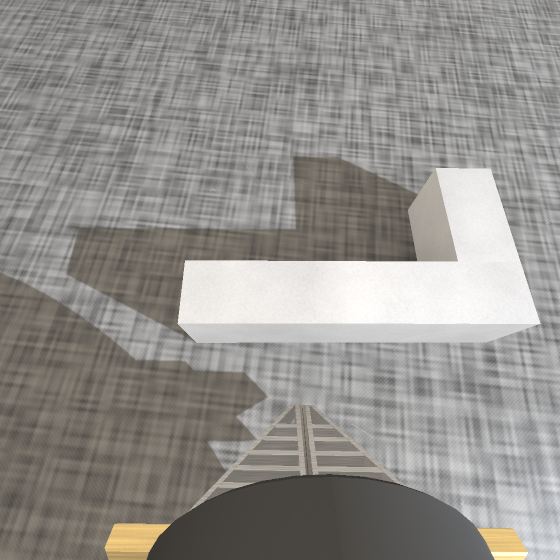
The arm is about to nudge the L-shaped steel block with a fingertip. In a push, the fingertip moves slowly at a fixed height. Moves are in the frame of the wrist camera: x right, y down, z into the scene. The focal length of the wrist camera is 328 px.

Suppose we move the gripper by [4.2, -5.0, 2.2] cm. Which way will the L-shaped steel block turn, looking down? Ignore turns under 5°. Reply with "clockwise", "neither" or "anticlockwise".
neither

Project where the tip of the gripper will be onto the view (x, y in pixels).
[390, 283]
